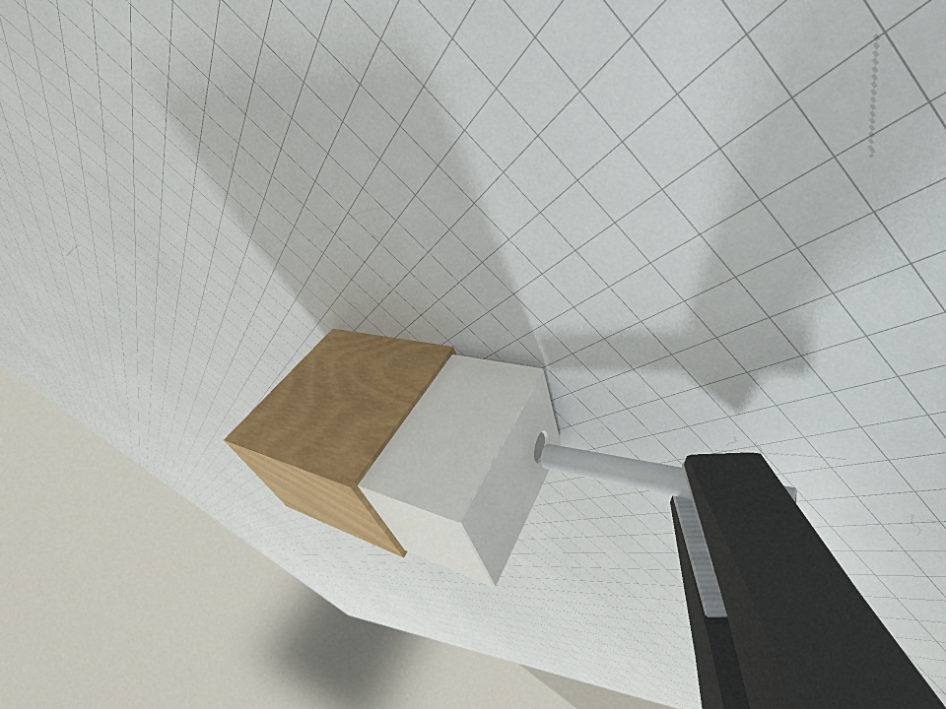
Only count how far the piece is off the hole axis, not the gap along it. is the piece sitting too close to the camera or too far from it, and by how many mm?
too close to the camera, 2 mm

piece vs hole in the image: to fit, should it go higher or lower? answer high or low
high

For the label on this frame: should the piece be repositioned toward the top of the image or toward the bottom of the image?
Top

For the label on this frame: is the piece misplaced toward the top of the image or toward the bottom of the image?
Bottom

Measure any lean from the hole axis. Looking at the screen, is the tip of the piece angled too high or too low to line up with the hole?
Too low

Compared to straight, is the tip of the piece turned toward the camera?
No

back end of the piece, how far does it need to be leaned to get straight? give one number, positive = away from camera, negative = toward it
+7°

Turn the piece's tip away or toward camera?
toward
